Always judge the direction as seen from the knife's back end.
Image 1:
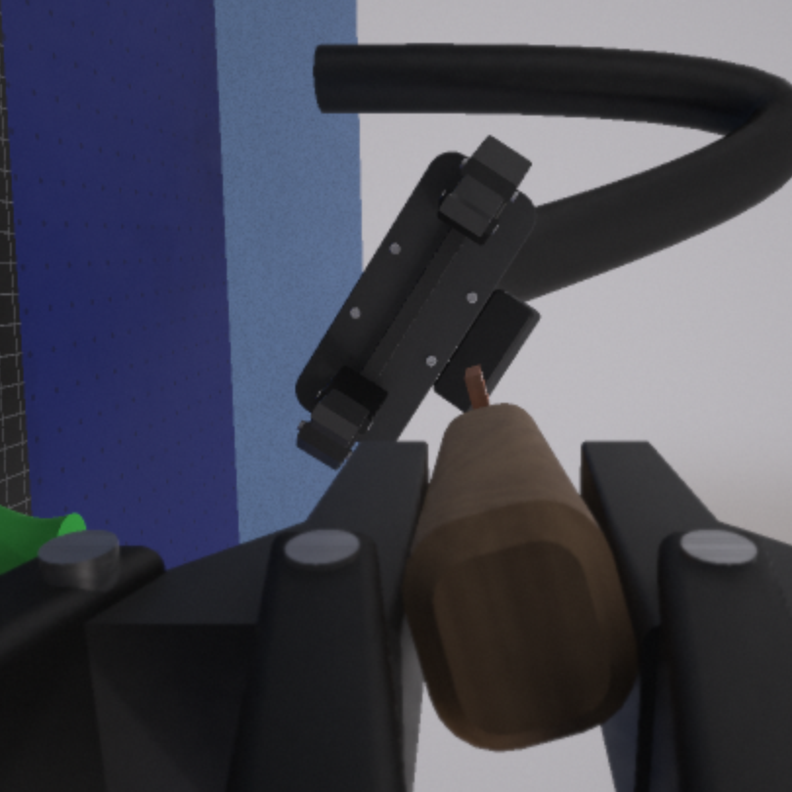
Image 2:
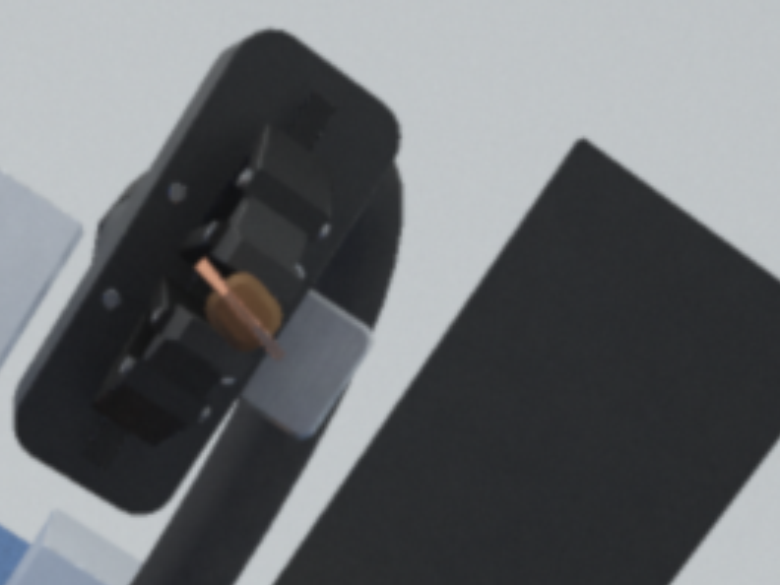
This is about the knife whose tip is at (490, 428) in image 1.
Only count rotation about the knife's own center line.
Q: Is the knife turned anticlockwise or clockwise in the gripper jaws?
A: anticlockwise
